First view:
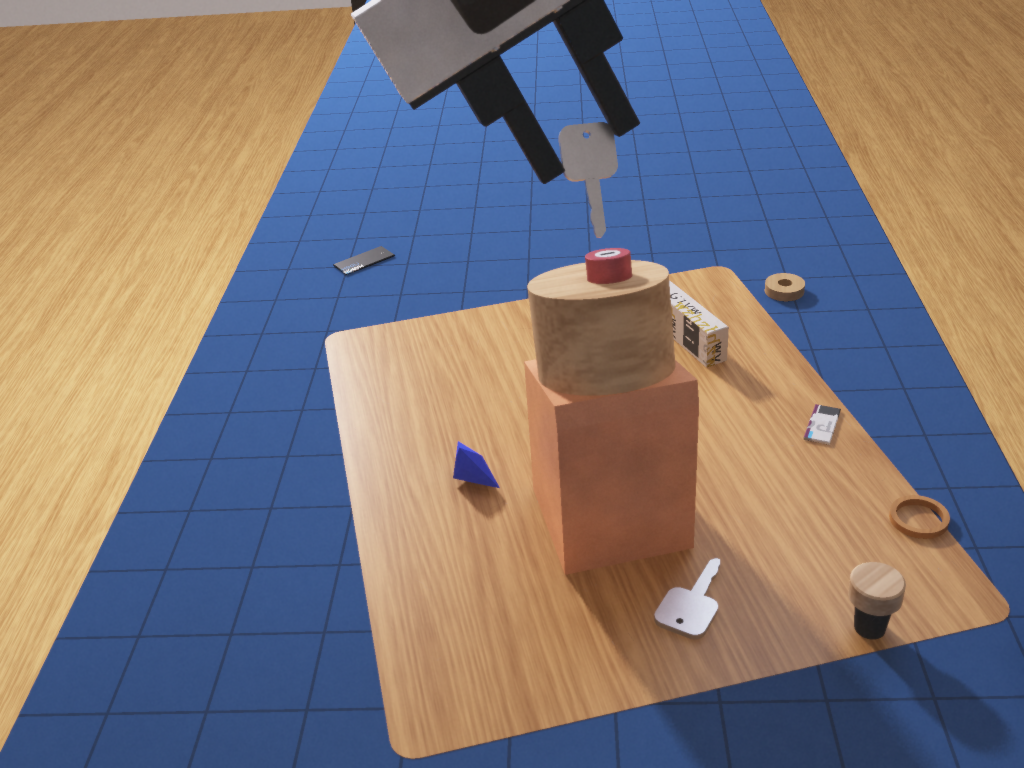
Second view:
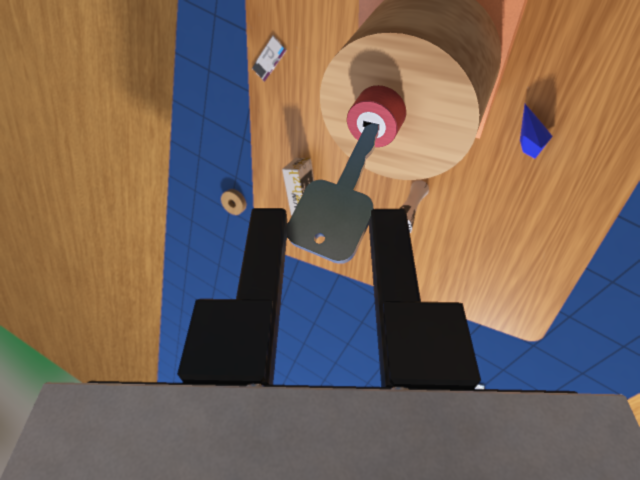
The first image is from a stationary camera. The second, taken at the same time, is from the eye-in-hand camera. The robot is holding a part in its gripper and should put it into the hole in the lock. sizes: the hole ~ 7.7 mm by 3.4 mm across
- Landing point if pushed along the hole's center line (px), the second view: [385, 110]
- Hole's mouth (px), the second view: [371, 125]
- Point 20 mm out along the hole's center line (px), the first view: [604, 215]
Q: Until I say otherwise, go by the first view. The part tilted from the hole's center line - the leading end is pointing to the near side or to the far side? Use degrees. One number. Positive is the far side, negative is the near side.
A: -21
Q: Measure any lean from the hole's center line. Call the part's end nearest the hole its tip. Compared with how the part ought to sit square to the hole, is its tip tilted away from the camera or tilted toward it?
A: Toward it
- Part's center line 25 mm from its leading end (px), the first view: [592, 188]
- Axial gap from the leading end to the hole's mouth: 11 mm
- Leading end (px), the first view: [599, 237]
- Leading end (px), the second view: [375, 125]
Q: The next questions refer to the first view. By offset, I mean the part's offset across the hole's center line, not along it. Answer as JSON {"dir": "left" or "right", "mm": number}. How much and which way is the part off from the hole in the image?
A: {"dir": "left", "mm": 3}
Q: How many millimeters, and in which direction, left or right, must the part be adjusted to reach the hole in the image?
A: 3 mm, right
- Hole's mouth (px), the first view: [607, 253]
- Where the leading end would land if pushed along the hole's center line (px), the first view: [601, 259]
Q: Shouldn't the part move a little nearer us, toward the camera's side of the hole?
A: No
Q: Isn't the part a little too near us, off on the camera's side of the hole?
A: Yes
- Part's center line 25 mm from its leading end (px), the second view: [350, 178]
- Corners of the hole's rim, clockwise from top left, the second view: [362, 120], [379, 124], [379, 130], [362, 126]
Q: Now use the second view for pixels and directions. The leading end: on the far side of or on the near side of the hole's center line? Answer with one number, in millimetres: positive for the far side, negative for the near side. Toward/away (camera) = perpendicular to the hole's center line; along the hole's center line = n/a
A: -10
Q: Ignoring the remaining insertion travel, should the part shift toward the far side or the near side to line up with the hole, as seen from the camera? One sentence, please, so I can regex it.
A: It should shift toward the far side.
